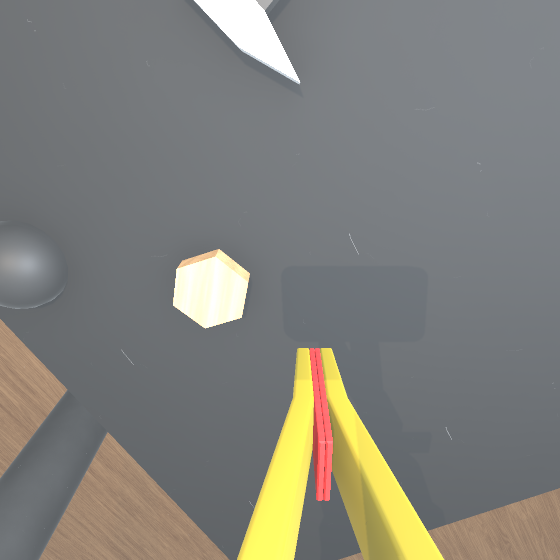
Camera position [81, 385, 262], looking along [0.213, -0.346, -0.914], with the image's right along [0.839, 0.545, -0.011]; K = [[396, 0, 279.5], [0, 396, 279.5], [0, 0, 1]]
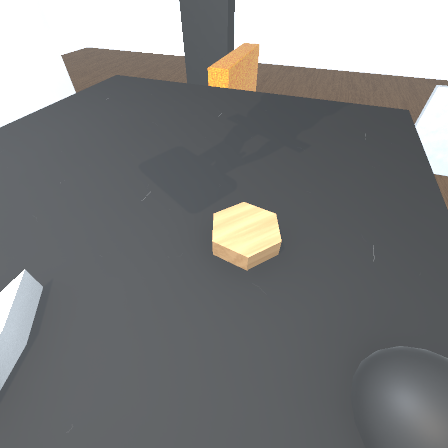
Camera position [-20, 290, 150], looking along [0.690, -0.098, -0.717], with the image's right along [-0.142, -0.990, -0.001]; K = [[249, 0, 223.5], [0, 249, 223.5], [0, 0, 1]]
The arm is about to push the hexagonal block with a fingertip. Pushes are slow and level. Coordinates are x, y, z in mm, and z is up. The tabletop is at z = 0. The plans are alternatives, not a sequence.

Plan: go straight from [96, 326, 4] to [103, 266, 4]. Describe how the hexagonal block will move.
It slides along with almost no turn.

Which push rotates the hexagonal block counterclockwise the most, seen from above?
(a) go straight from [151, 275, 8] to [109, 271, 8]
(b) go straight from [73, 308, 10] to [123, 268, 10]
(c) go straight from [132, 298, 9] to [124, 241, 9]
(a)
